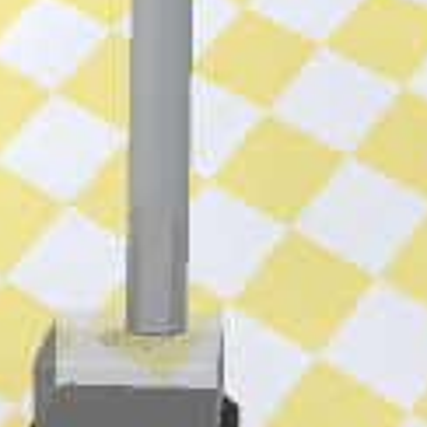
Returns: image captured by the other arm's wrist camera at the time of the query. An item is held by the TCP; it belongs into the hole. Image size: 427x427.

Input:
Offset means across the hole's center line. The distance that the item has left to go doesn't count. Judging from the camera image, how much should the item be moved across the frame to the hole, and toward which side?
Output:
2.0 mm toward the left

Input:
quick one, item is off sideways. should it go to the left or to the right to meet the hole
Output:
to the left

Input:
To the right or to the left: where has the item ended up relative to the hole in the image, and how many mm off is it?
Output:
To the right, 2.0 mm

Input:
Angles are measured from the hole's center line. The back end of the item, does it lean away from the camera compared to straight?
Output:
Yes

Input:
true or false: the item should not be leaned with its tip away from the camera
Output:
false

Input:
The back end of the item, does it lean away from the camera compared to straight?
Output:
Yes
